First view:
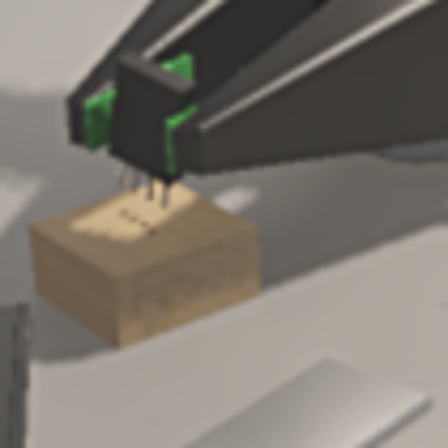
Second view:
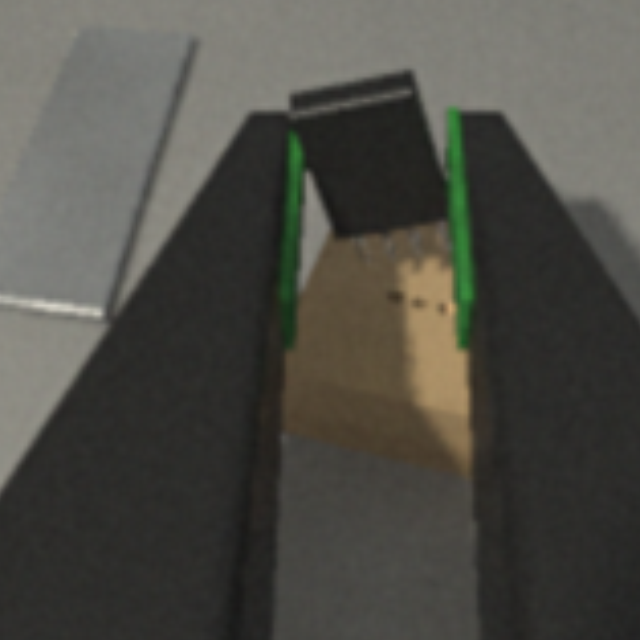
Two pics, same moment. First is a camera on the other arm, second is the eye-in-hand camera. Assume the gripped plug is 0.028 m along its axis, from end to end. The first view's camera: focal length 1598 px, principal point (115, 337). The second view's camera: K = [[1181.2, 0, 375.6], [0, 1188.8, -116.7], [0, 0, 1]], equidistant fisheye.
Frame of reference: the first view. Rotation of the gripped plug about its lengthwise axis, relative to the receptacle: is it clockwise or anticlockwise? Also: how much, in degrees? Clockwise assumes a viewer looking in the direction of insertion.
16.8 degrees anticlockwise

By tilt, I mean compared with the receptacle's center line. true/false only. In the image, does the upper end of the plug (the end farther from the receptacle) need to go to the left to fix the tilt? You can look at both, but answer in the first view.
true

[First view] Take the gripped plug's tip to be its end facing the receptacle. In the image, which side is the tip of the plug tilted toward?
Left

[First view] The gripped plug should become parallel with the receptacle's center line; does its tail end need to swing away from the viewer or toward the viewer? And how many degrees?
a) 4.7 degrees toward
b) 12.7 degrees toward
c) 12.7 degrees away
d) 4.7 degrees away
c

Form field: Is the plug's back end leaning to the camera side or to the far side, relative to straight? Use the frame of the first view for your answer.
The back end leans 12.7° to the camera side.

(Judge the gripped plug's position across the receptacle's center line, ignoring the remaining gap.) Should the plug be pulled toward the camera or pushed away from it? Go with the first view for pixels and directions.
pushed

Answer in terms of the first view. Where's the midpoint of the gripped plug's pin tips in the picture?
(142, 195)

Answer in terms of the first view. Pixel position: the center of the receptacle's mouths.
(137, 221)

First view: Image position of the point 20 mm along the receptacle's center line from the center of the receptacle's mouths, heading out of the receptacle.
(131, 124)

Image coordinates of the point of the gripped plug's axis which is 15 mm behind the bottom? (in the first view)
(149, 129)

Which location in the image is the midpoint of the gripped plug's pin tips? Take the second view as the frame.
(406, 255)

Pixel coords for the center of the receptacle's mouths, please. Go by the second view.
(433, 304)

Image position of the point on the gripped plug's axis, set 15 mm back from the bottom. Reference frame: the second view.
(377, 171)

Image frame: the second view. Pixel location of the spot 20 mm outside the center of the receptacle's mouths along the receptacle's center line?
(439, 202)

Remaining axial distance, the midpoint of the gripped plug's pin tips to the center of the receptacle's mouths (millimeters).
7 mm

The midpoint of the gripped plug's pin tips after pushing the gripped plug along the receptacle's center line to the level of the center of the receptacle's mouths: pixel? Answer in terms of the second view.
(405, 290)

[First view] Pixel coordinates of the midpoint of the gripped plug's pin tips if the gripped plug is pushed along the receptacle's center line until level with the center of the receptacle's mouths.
(144, 230)

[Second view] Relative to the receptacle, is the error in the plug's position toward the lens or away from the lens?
Away from the lens

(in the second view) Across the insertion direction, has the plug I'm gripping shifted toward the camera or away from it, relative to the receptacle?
It has shifted away from the camera.

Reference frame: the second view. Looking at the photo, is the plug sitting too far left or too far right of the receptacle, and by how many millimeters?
Too far left, 4 mm
